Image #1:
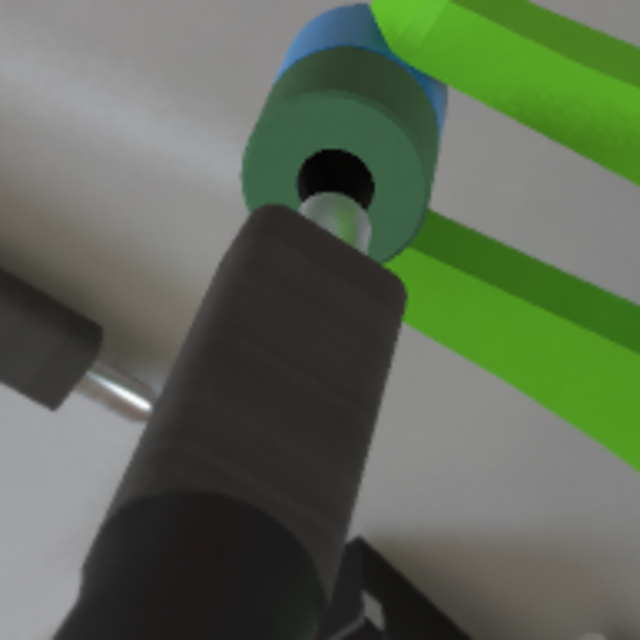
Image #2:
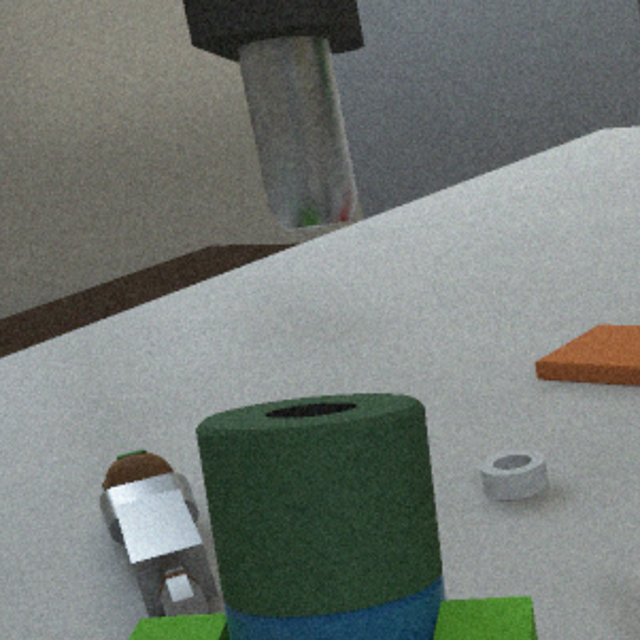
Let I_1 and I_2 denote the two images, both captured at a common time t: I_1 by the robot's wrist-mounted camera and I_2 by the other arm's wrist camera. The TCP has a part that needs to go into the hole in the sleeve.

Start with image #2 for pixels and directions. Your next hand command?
Tilt the part's rear end 3.6° to the right, pivoting on its tip. Move the part 1.8 mm to the left and 0.7 mm further from the camera. Then guide it straight in.
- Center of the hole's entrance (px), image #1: (335, 186)
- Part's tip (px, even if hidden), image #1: (335, 221)
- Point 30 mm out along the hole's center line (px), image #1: (282, 360)
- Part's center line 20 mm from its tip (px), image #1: (286, 360)
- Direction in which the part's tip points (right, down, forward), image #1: [0.04, -0.59, 0.81]
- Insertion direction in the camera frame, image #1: [-0.01, -0.55, 0.84]
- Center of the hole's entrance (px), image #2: (311, 410)
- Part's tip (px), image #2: (318, 226)
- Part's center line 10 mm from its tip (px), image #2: (283, 48)
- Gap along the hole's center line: 11.0 mm
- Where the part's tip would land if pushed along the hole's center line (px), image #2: (341, 408)
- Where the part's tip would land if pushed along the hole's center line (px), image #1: (351, 166)
